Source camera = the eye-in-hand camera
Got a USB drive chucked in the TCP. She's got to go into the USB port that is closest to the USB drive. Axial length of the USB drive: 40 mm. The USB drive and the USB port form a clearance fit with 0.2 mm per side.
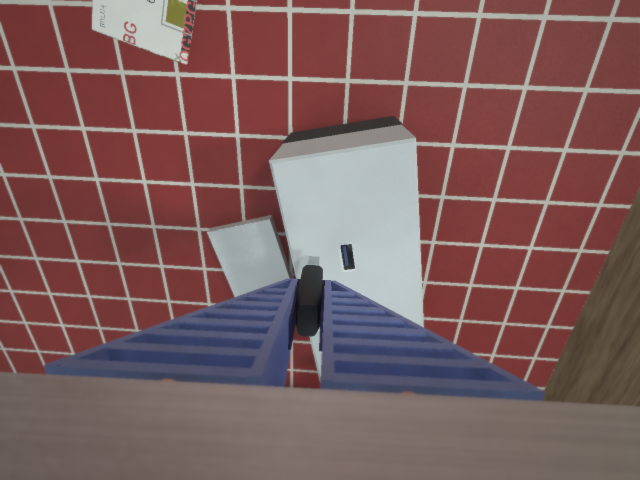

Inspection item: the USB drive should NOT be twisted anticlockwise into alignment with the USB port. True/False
False
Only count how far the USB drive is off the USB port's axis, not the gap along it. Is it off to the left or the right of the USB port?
left
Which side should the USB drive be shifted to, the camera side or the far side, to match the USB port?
The camera side, 2 mm.
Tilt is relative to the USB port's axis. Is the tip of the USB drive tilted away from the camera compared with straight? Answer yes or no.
yes
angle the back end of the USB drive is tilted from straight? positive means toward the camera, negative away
+9°
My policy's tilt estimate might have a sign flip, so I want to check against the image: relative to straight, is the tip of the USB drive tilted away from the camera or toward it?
The tip is tilted away from the camera.
